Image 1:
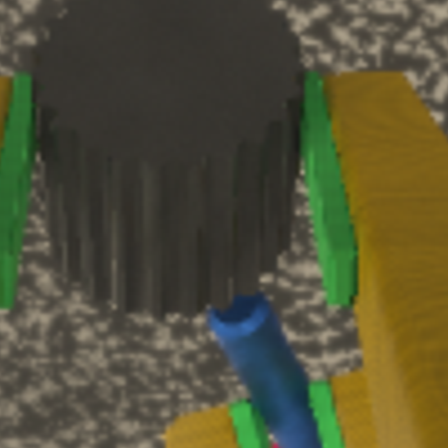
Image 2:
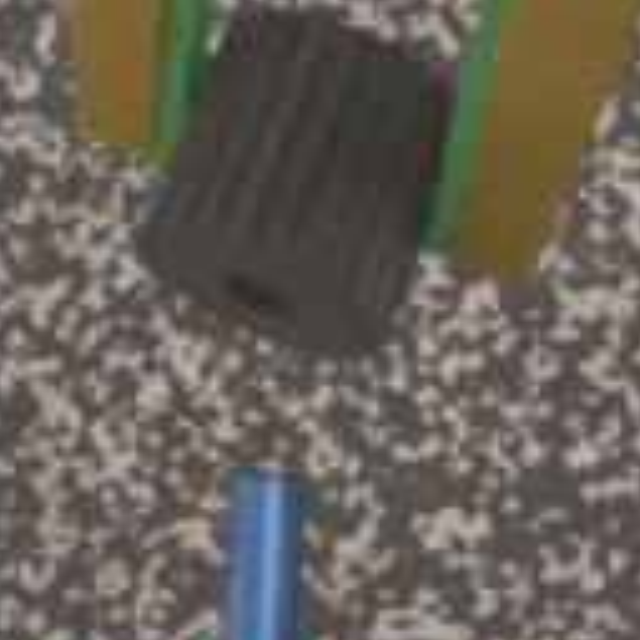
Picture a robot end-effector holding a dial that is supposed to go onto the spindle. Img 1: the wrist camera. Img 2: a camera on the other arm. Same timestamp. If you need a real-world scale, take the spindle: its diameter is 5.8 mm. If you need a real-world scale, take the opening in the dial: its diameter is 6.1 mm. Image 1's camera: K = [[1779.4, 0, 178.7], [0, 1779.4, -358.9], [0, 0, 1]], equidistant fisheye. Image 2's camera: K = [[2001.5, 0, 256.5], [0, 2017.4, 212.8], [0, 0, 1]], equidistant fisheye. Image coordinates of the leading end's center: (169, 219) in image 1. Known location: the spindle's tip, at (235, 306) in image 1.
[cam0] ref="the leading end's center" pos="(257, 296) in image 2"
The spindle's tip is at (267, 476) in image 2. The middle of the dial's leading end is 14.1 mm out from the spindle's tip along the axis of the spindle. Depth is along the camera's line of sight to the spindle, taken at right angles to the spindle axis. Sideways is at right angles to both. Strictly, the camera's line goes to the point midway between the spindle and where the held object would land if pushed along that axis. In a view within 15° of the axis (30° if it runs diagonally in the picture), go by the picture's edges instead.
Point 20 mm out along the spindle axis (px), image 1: (164, 173)
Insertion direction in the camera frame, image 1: [0.31, 0.79, 0.52]
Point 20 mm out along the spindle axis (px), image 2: (280, 225)
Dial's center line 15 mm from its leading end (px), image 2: (325, 127)
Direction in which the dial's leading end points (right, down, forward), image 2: [-0.36, 0.87, -0.34]
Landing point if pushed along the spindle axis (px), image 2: (247, 475)
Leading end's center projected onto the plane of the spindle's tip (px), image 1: (219, 310)
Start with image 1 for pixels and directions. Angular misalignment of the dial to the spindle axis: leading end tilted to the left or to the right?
Left
